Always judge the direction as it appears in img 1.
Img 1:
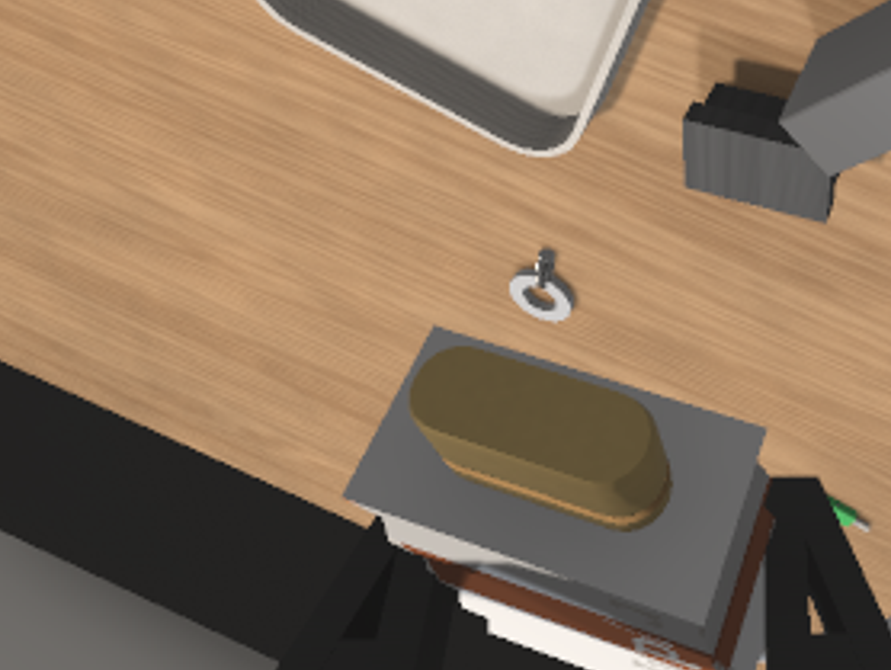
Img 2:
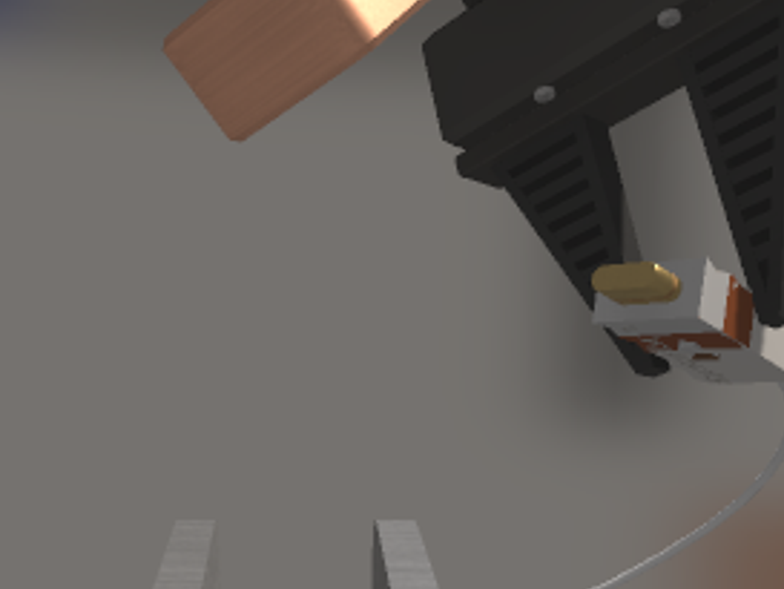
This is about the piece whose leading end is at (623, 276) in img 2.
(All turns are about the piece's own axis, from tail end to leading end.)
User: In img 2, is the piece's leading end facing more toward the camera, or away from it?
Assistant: toward
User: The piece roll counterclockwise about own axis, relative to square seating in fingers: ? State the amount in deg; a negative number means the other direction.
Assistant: -19
